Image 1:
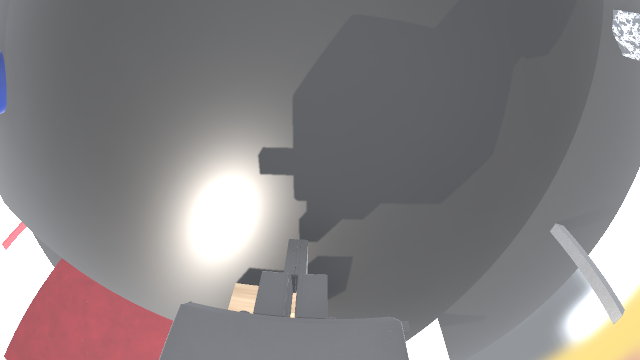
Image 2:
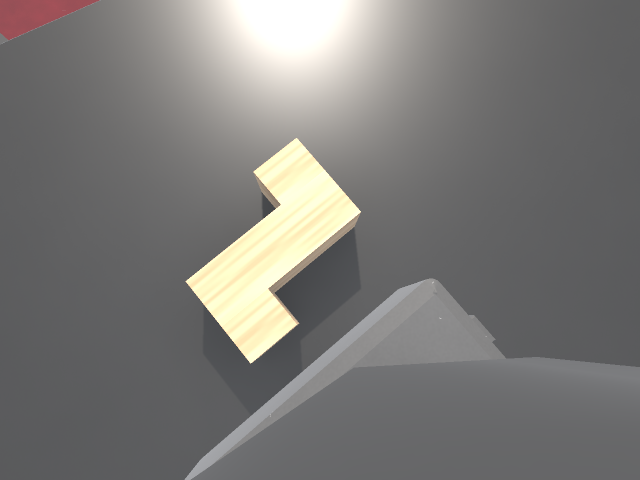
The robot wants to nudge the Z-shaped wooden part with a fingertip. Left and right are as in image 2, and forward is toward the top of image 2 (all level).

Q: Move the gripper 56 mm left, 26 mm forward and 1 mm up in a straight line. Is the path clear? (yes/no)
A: no
